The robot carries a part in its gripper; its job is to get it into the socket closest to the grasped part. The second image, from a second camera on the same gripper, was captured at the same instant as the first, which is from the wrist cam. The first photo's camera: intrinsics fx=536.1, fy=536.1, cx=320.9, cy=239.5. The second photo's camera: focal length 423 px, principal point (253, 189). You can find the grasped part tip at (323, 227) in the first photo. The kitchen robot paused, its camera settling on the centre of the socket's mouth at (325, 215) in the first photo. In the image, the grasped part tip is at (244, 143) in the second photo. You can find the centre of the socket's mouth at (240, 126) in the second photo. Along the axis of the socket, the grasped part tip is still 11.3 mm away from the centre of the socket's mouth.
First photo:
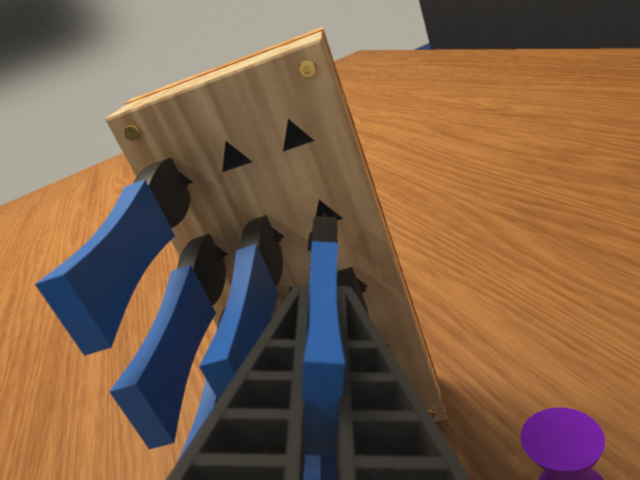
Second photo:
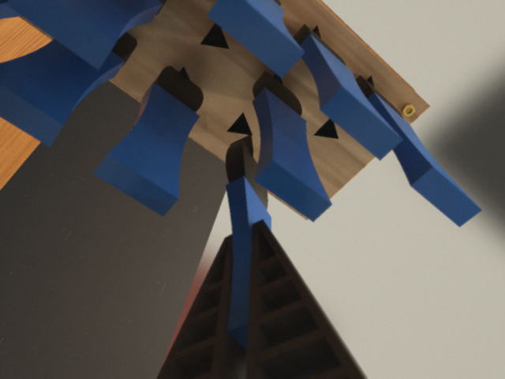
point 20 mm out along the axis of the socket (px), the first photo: (324, 248)
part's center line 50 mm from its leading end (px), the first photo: (322, 324)
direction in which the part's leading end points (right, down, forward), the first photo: [0.01, -0.36, 0.93]
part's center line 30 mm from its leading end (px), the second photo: (249, 201)
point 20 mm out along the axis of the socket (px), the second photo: (239, 152)
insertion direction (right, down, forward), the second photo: [-0.01, -0.52, 0.86]
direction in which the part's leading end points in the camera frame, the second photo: [-0.06, -0.59, 0.81]
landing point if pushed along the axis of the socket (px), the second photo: (244, 129)
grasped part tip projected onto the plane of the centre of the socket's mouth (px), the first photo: (323, 210)
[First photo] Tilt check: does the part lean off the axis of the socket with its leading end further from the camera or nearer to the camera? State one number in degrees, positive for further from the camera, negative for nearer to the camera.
6
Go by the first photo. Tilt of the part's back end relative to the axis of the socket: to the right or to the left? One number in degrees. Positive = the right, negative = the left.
0
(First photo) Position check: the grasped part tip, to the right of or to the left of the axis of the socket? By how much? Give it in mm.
0 mm
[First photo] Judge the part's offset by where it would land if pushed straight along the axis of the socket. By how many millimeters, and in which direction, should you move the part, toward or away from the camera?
2 mm away from the camera
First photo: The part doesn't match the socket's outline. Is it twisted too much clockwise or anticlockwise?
clockwise
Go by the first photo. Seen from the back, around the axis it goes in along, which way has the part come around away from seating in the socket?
Clockwise
